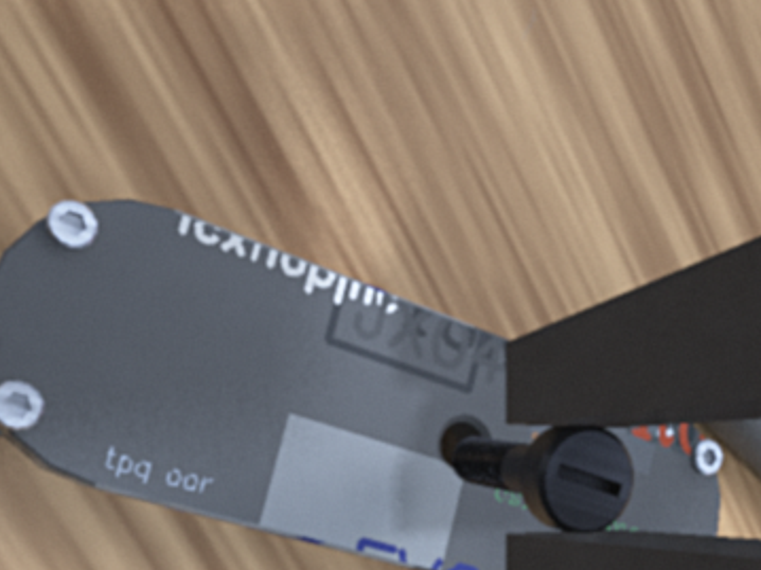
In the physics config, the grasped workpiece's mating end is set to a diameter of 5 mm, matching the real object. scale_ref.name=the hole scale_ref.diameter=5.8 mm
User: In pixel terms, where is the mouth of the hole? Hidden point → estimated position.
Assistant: [465, 446]
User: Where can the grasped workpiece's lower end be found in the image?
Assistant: [472, 459]
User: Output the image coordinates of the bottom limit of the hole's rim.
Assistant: [466, 471]
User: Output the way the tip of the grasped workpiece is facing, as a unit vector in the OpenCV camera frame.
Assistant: [-0.44, -0.09, 0.89]
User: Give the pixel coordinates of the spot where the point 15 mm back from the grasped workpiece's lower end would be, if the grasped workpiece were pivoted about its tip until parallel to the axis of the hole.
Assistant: [546, 457]
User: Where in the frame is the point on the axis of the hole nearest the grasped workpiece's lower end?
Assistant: [507, 443]
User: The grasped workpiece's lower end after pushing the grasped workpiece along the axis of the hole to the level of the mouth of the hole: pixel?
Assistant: [431, 461]
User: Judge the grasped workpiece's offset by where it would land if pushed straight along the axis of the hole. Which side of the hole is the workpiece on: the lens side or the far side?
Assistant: the lens side
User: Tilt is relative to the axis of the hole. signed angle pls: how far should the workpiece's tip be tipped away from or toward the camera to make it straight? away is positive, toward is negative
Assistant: -4°
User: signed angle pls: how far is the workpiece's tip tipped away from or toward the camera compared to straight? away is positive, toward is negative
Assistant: +4°
